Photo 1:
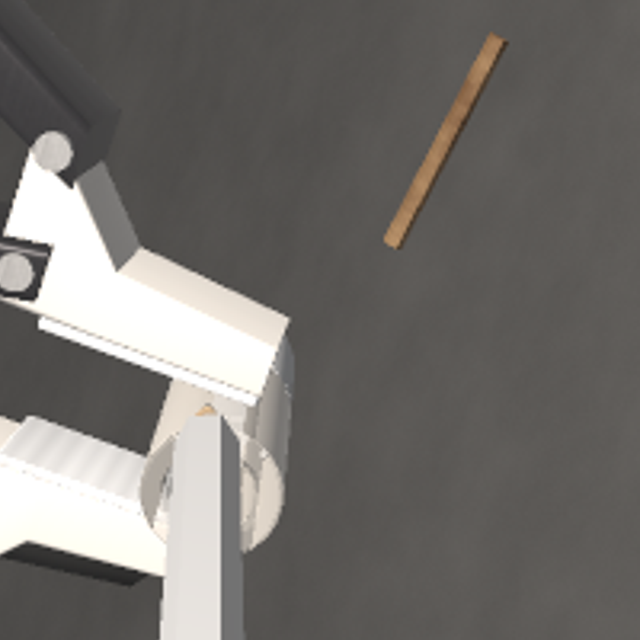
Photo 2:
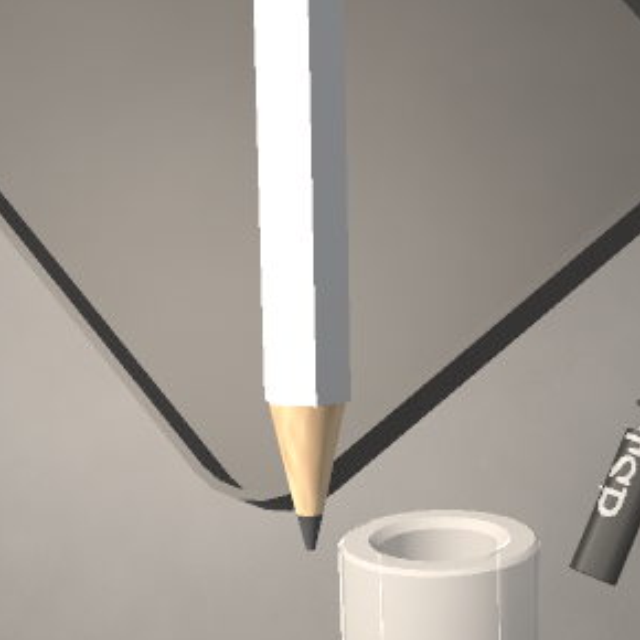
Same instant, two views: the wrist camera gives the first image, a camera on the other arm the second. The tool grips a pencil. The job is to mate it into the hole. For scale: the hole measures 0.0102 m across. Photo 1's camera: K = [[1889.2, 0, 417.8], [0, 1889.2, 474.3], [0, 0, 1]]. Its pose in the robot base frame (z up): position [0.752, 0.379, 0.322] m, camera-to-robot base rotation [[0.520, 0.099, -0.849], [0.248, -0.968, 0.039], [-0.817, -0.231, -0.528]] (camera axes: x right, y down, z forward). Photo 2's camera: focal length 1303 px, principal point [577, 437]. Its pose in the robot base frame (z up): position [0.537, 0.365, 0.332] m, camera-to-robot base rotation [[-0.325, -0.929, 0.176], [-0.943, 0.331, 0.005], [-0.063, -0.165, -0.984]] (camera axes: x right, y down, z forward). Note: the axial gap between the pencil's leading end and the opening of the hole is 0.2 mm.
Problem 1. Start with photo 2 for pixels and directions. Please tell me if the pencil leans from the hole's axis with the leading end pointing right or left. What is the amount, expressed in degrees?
left, 1°
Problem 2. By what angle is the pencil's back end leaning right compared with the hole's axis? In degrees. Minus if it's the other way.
1
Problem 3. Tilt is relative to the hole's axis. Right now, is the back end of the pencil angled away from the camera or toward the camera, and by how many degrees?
Away from the camera, 4 degrees
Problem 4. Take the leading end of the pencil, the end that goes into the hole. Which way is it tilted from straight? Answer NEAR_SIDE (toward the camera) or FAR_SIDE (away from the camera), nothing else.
NEAR_SIDE
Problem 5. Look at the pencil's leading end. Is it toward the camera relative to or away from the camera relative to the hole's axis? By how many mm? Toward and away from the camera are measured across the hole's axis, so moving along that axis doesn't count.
toward, 2 mm
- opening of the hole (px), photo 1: [211, 495]
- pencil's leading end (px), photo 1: [207, 407]
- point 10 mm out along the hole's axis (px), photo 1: [205, 524]
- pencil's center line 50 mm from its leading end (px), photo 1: [203, 577]
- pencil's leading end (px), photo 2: [310, 549]
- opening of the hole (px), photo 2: [439, 537]
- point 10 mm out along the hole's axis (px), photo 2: [437, 421]
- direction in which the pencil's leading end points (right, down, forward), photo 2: [-0.02, 0.98, 0.18]
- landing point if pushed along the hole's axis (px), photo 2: [310, 551]
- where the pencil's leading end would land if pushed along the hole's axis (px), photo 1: [208, 406]
